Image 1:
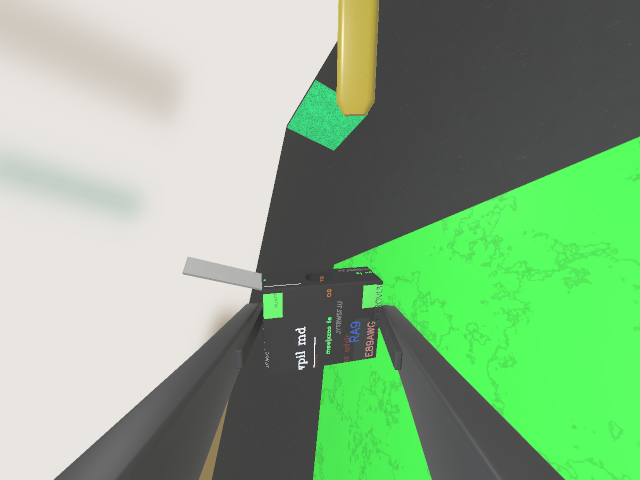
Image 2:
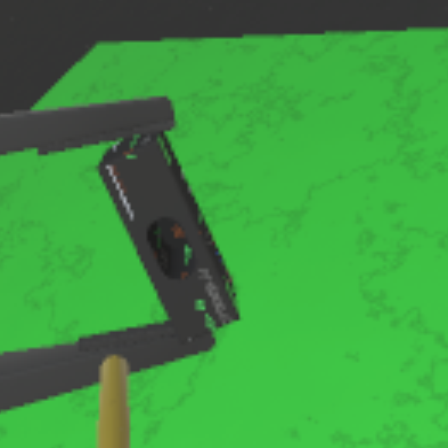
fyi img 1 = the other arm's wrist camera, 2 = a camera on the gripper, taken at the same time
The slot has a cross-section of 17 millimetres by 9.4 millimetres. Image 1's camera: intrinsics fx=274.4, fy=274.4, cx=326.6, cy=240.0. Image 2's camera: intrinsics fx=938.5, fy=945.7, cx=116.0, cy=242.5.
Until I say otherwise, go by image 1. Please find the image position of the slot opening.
[324, 276]
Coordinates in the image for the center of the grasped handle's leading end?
[354, 115]
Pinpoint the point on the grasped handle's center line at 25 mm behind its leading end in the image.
[357, 30]
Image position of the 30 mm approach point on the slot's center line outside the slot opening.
[326, 209]
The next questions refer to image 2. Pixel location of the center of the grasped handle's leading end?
[114, 380]
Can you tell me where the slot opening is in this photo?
[171, 249]
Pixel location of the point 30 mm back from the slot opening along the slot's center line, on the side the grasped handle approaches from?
[170, 280]
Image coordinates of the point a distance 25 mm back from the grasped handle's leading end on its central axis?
[114, 431]
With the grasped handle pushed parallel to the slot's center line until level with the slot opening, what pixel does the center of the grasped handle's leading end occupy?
[130, 288]
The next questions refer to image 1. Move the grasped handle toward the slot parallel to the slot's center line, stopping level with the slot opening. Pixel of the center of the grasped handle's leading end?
[345, 289]
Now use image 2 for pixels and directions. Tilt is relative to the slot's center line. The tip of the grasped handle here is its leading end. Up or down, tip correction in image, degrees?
Up 2°
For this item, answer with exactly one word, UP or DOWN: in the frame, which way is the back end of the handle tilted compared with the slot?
UP
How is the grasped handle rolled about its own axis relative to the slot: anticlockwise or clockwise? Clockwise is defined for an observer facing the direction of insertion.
clockwise
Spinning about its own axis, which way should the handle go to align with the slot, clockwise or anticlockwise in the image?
It should go anticlockwise.
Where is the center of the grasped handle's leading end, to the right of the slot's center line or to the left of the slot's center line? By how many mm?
left, 10.4 mm
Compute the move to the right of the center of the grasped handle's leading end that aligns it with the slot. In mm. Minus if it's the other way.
10.4
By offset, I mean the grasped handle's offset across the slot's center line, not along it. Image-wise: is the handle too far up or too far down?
Too far down
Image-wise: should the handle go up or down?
Up
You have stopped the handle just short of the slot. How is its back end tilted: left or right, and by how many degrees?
Right, 3°
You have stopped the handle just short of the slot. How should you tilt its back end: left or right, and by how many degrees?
Left, 3°
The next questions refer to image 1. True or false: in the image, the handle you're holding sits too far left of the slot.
False
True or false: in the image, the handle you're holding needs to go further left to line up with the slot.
True
